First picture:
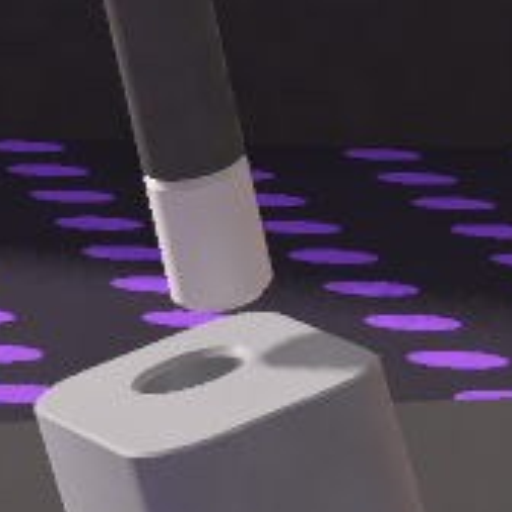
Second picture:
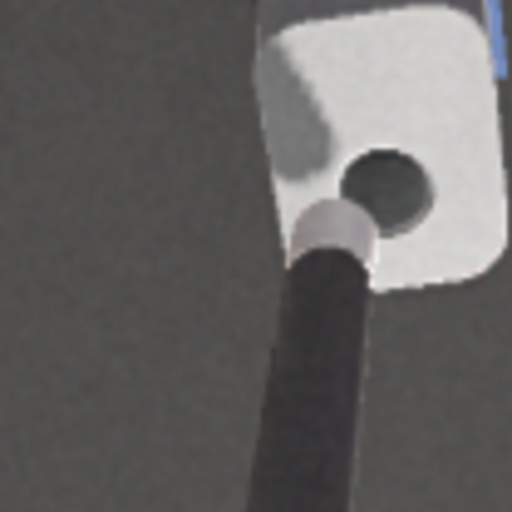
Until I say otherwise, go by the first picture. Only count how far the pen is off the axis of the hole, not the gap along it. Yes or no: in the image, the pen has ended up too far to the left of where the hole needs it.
No
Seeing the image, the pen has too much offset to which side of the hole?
The right
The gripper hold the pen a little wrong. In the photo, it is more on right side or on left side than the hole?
Right side
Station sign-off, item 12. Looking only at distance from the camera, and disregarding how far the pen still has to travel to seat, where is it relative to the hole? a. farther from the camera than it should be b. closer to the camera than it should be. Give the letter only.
a
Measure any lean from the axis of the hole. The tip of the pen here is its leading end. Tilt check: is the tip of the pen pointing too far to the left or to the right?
left
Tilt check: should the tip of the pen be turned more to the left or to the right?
right
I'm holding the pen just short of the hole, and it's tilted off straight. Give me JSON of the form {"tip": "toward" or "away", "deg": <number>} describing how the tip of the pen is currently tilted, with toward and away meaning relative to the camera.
{"tip": "away", "deg": 7.1}
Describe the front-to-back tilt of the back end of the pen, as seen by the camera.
Leaning toward the camera
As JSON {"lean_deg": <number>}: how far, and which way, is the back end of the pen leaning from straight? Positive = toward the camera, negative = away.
{"lean_deg": 7.1}
